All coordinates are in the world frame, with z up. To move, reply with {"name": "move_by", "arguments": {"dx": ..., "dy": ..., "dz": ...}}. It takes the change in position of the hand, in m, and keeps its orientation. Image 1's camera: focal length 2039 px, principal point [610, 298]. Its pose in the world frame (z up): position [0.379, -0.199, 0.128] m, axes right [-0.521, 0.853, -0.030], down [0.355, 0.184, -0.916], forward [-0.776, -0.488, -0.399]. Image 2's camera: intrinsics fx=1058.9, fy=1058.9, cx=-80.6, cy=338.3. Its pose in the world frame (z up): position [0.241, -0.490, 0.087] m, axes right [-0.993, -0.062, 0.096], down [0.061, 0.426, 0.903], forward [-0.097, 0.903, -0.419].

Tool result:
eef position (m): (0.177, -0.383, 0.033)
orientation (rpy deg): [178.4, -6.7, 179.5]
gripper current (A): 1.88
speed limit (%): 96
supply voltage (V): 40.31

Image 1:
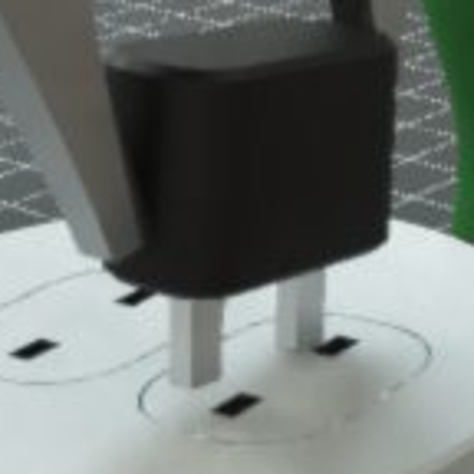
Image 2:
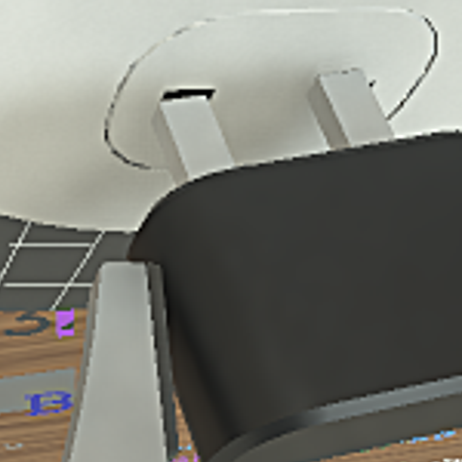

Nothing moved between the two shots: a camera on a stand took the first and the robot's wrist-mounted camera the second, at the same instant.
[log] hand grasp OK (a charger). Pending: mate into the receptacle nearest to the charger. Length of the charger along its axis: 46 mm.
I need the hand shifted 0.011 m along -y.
{"name": "move_by", "arguments": {"dx": 0.000, "dy": -0.011, "dz": 0.000}}

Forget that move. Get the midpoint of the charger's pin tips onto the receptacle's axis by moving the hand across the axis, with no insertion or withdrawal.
{"name": "move_by", "arguments": {"dx": -0.003, "dy": 0.004, "dz": 0.000}}

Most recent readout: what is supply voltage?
40.31 V
